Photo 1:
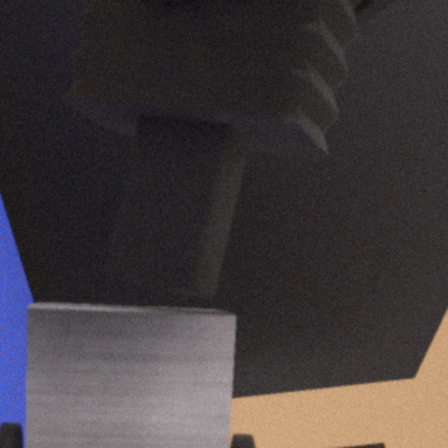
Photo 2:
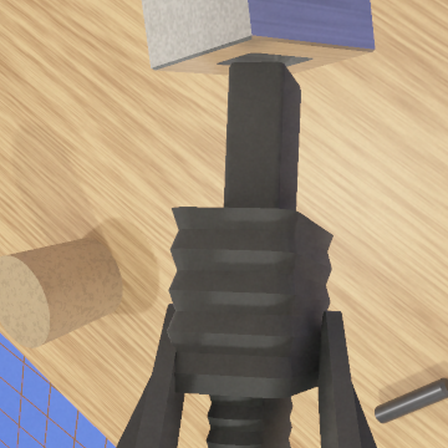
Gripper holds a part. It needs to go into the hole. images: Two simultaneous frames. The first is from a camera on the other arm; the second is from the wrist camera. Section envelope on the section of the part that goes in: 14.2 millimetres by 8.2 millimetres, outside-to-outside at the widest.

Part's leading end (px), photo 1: [159, 287]
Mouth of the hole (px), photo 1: [130, 307]
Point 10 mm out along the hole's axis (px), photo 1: [132, 235]
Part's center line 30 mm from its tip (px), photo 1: [207, 68]
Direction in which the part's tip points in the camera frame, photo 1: [-0.22, 0.97, 0.12]
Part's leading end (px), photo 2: [266, 75]
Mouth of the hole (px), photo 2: [265, 61]
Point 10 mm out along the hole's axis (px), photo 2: [273, 127]
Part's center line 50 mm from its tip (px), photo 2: [253, 411]
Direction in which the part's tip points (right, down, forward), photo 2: [0.04, -1.00, -0.04]
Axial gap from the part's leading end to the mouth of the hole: 3.0 mm
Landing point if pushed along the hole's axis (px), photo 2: [264, 54]
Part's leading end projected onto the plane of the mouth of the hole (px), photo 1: [158, 308]
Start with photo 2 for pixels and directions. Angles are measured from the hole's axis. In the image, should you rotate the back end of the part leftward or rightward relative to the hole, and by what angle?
Rightward, 9°
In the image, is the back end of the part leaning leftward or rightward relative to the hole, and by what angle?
Leftward, 9°
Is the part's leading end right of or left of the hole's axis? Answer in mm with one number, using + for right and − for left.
-0.1
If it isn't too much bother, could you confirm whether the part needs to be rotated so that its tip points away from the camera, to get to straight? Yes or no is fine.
No
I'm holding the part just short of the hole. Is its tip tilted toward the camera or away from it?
Away from the camera.
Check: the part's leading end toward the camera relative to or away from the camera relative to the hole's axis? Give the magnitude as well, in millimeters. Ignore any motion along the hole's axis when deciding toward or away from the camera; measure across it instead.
Toward, 5.2 mm
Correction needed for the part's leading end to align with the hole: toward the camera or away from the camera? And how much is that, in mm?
Away, 5.2 mm
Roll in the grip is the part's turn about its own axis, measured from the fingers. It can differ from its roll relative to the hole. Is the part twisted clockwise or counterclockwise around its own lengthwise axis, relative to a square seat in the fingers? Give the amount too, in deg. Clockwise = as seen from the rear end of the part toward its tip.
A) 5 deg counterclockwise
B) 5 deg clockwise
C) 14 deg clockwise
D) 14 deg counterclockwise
D
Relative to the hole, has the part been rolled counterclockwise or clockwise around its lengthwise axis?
Clockwise
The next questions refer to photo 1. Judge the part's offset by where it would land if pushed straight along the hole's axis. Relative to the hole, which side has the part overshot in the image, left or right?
Right
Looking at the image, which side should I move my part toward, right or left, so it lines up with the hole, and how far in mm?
Left, 4.0 mm
